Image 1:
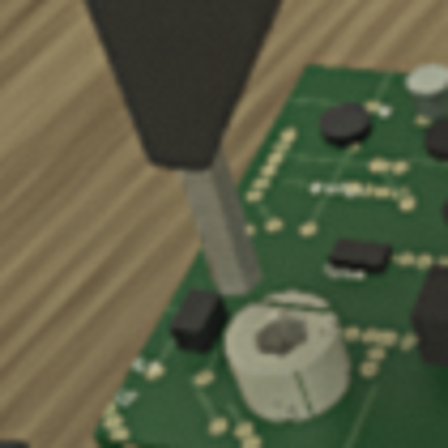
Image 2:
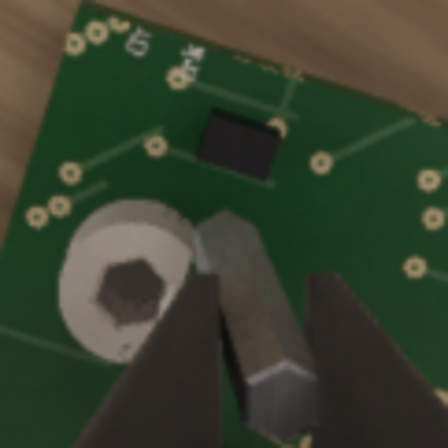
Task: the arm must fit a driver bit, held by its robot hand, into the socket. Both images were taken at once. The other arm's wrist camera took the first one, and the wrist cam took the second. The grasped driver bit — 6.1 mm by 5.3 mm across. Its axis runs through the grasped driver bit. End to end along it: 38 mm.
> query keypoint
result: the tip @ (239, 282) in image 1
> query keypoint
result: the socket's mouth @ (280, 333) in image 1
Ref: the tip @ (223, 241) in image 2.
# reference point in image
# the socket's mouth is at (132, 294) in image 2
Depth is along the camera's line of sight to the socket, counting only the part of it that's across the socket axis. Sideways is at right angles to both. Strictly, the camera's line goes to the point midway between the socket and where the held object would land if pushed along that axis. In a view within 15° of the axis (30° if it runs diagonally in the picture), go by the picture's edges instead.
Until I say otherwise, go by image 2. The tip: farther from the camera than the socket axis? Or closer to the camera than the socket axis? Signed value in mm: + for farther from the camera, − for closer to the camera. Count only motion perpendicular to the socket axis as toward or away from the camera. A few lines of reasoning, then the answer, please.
Image 2: tip at (223, 241), socket at (132, 294)
Image 1: tip at (239, 282), socket at (280, 333)
Let g be the gap along the axis, d the offset away from image 2's camera, and s the offset to the right in image 2
s ≈ 7.8 mm
In image 2 it looks -6.0 mm out along the axis: 0.32 g + 0.95 d - 0.08 s = -6.0
In image 1 it looks 7.7 mm out along the axis: 0.71 g - 0.28 d + 0.65 s = 7.7
Solving: g = 1.3 mm, d = -6.1 mm
Answer: -6.1
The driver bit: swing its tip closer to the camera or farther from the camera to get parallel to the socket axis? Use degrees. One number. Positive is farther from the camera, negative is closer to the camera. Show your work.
Tip at (223, 241)
30 mm back along its center line: (269, 363)
If it were straight, that would be at (223, 359)
The difference has a component of 0.4 px farther from the camera
At about 13.27 px/mm, that's 0.4 / 13.27 = 0.0 mm
Its back end leans asin(0.0 / 30) = 0° that way
Answer: 0
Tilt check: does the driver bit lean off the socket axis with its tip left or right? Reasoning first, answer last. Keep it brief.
Tip at (223, 241)
30 mm back along its center line: (269, 363)
If it were straight, that would be at (223, 359)
The difference has a component of 45.5 px right
At about 14.02 px/mm, that's 45.5 / 14.02 = 3.2 mm
Its back end leans asin(3.2 / 30) = 6° that way, so its tip points left
Answer: left
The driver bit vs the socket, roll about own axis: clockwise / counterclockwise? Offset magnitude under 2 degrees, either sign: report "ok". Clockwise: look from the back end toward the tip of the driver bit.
counterclockwise
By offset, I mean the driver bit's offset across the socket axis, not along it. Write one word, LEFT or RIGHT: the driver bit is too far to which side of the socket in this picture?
RIGHT
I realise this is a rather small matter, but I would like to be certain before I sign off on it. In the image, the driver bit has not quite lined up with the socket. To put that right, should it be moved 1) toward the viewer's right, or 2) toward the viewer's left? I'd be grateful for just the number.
2
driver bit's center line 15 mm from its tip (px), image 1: (208, 184)
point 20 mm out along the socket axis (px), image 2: (118, 373)
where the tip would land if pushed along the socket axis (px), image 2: (223, 237)
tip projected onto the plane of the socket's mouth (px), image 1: (241, 289)
